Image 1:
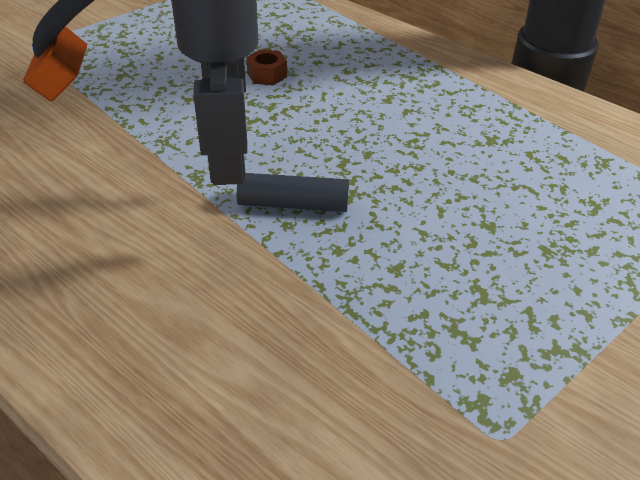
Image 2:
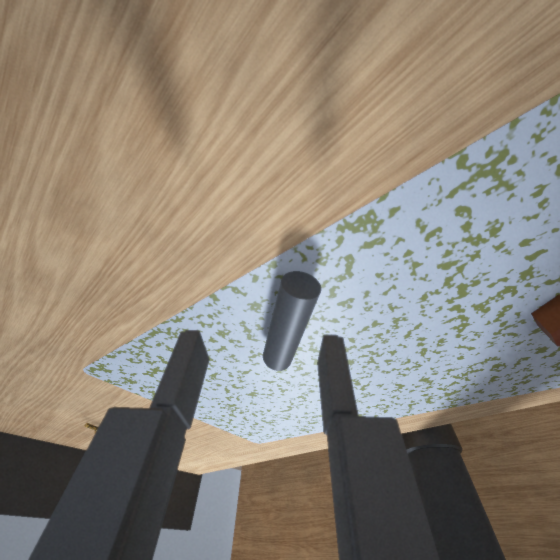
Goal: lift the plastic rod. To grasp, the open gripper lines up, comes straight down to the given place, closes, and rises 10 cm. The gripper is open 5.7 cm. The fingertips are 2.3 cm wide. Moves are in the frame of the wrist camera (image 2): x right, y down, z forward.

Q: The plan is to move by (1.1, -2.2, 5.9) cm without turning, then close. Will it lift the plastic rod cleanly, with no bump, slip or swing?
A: Yes

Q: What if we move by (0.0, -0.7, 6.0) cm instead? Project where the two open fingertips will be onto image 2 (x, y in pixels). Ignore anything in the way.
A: (230, 313) and (306, 316)

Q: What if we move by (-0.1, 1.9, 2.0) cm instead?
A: (214, 368) and (312, 371)

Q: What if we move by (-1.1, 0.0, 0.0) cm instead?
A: (183, 345) and (296, 349)

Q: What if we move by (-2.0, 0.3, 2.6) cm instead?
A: (185, 339) and (279, 342)
